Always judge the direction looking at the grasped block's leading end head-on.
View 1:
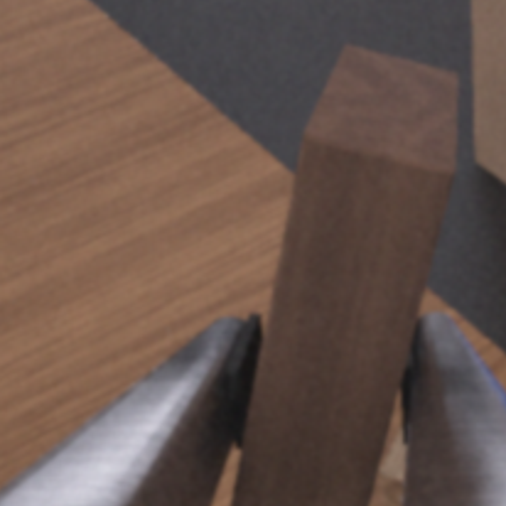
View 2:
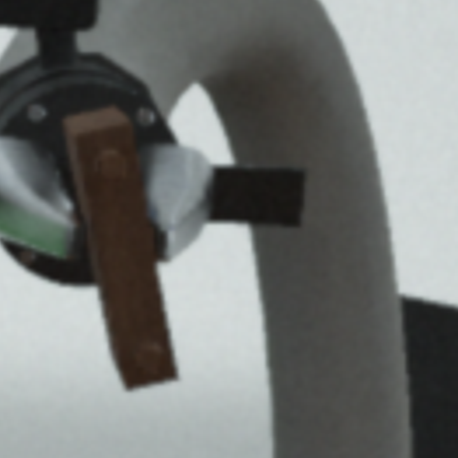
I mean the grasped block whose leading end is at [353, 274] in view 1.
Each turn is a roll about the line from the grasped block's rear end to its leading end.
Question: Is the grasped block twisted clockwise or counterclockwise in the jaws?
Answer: counterclockwise
